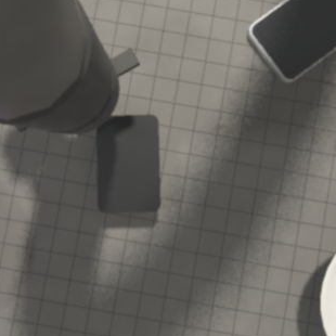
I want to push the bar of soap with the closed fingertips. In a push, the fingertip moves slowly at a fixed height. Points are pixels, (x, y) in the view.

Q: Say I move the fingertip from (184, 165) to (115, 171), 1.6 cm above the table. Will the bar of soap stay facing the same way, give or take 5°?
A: No
